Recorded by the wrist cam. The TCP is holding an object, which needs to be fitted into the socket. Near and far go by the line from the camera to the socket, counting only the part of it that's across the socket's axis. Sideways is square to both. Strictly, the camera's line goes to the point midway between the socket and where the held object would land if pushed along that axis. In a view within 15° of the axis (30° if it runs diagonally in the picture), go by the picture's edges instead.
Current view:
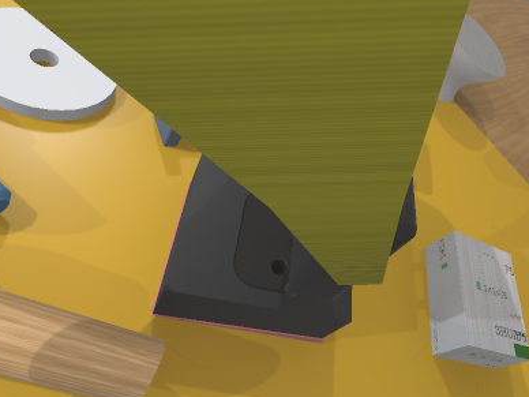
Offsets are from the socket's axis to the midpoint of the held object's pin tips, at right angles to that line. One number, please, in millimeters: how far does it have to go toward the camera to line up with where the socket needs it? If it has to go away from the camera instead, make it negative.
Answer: -4.5 mm
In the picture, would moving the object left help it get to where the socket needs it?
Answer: Yes
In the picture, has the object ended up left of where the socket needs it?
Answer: No
